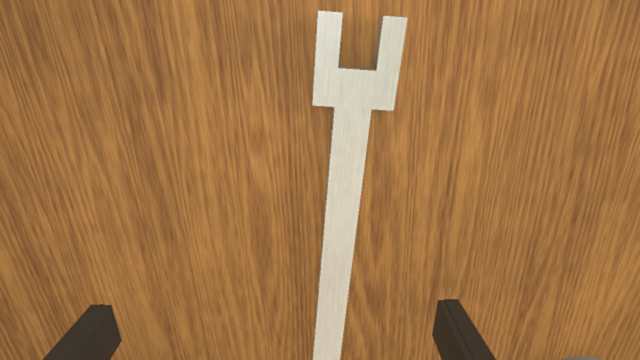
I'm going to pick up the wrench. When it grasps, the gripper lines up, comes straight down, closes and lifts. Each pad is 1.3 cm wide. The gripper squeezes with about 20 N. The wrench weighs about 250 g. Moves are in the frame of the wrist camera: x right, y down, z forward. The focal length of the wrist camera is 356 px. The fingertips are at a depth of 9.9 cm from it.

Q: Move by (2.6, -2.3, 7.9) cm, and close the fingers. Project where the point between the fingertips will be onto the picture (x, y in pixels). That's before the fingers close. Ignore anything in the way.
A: (347, 211)

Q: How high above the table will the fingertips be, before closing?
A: 0.4 cm

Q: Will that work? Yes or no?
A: Yes

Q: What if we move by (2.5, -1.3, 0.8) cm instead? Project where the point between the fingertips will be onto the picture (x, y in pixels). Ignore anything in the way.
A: (364, 265)

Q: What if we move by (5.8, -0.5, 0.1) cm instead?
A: (484, 300)

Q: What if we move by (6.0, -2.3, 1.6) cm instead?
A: (469, 229)

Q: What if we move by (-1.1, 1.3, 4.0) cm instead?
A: (261, 312)
